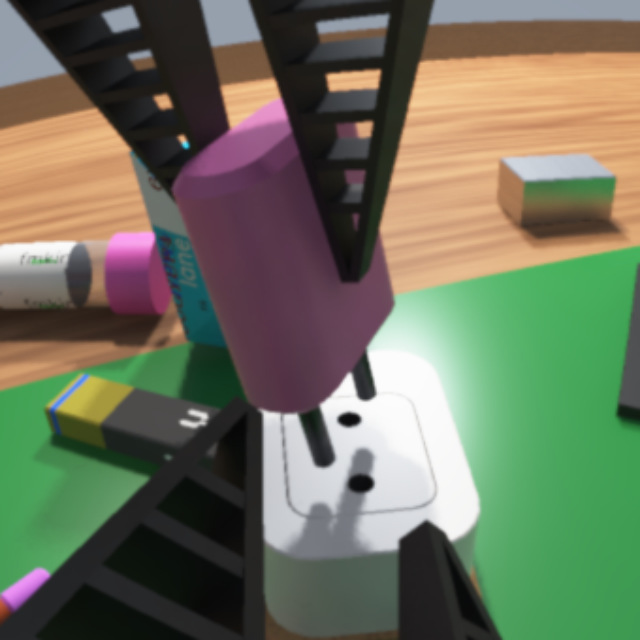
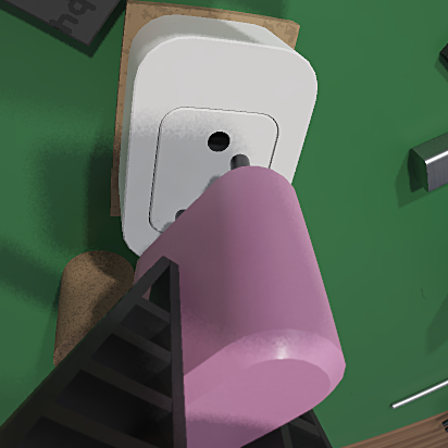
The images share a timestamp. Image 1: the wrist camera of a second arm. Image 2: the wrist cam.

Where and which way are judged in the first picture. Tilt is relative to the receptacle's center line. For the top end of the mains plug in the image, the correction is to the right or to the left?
right
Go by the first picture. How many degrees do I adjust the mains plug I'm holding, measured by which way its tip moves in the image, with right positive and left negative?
-11°
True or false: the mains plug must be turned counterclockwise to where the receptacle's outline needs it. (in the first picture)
True
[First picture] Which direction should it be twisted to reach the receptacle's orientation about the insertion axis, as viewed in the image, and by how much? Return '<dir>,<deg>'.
counterclockwise,32
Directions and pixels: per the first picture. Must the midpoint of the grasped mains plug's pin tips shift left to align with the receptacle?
No
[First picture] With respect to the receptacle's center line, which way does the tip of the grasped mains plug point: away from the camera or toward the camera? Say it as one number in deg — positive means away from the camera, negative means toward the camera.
0
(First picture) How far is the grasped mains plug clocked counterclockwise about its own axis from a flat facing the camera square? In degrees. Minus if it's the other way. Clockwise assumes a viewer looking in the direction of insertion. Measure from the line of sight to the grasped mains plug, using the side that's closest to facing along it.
-36
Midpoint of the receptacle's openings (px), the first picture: (355, 449)
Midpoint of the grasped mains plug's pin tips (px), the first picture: (347, 427)
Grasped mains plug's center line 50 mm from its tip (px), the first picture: (280, 188)
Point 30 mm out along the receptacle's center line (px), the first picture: (352, 319)
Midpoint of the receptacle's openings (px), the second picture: (212, 177)
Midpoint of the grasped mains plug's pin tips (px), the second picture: (211, 189)
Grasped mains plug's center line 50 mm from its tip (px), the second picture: (216, 366)
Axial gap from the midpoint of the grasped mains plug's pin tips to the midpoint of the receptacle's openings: 5.7 mm
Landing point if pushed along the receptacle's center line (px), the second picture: (206, 176)
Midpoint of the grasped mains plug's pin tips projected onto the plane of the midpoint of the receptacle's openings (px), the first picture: (347, 450)
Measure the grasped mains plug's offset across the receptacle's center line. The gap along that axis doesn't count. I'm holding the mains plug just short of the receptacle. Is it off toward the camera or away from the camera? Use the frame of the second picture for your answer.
It's off toward the camera.
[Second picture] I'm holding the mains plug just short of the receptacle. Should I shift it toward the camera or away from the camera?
I should shift it away from the camera.
